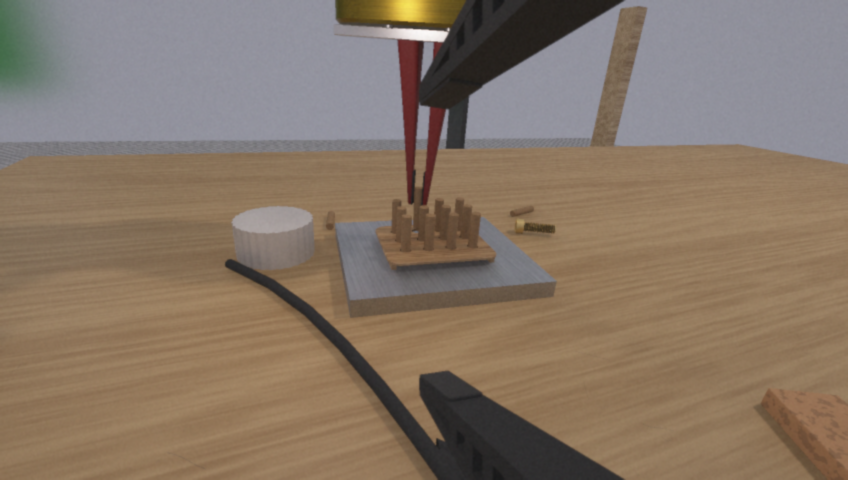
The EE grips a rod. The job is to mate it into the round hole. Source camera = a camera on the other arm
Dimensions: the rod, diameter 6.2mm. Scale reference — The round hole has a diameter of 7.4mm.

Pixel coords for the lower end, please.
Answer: [417, 227]
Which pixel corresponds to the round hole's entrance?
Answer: [416, 230]
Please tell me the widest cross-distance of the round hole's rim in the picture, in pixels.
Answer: 10 px
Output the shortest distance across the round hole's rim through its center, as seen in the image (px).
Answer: 4 px
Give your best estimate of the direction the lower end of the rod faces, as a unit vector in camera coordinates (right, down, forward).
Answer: [-0.05, 0.92, 0.39]
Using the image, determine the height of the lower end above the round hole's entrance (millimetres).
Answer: 2.6 mm
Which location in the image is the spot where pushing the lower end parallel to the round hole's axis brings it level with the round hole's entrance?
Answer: [417, 230]
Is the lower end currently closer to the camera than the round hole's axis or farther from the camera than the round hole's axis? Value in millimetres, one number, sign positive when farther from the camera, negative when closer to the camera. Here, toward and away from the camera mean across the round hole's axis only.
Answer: 0.4
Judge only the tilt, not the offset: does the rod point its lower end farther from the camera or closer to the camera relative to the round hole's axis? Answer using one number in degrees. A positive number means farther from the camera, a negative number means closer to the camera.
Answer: 0
